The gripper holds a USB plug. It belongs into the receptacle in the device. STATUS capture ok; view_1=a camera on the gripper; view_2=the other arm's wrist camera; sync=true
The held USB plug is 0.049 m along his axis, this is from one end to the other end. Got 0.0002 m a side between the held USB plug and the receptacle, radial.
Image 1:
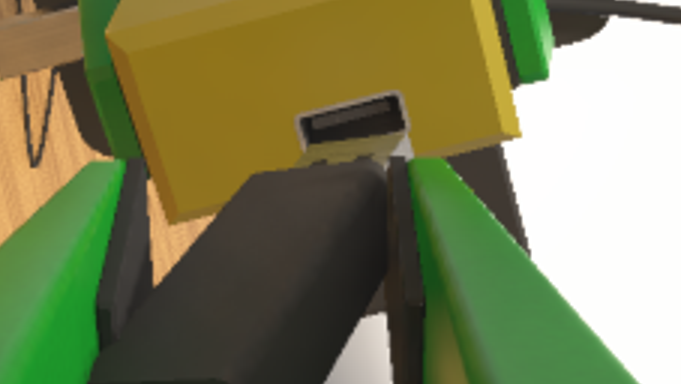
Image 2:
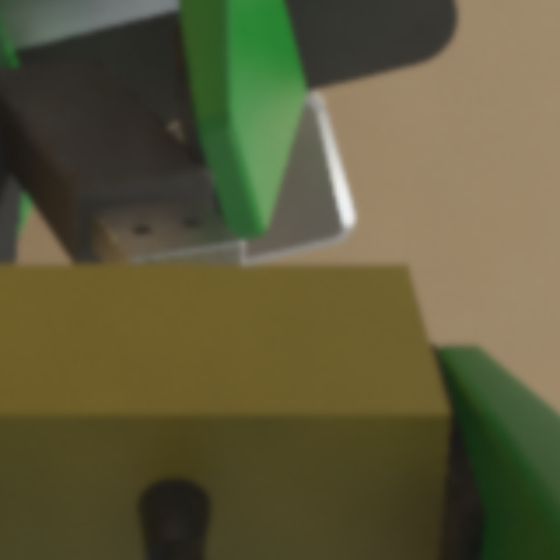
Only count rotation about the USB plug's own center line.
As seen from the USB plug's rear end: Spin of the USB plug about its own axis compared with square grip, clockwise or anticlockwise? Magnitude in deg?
anticlockwise, 17°
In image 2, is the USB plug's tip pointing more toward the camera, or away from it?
toward
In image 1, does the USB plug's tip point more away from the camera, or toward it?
away
